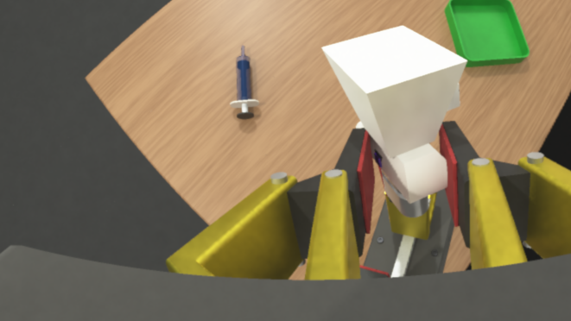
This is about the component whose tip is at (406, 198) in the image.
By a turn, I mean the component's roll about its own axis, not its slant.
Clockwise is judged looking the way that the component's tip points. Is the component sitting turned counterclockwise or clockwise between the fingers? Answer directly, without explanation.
counterclockwise
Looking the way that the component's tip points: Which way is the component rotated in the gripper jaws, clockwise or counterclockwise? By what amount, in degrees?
25 deg counterclockwise
